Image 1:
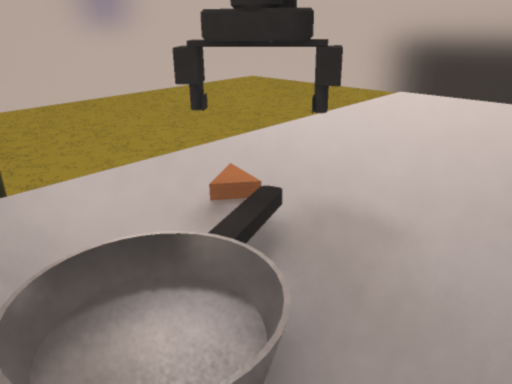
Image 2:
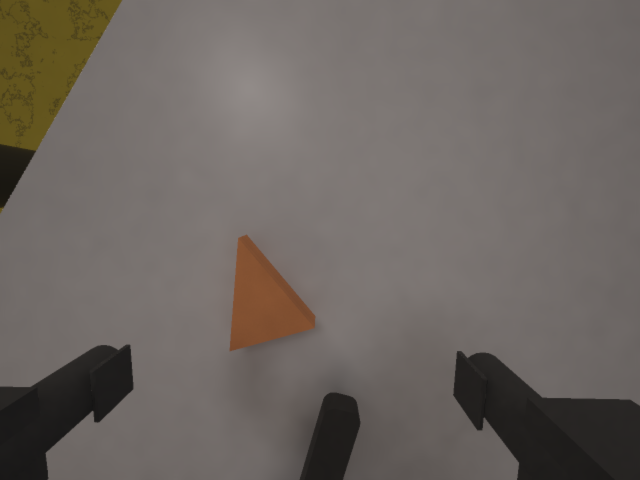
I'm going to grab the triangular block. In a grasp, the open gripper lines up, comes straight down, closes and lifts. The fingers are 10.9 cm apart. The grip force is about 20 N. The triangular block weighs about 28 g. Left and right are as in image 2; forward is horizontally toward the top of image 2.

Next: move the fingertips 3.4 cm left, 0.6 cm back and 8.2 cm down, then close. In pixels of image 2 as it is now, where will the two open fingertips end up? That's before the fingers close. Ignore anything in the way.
[168, 299] and [338, 302]

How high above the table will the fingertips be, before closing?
0.5 cm

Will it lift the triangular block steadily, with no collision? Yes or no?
Yes

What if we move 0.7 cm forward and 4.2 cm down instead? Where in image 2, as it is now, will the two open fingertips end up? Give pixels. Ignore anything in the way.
[190, 302] and [413, 306]

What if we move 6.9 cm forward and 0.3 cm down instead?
[120, 159] and [463, 165]
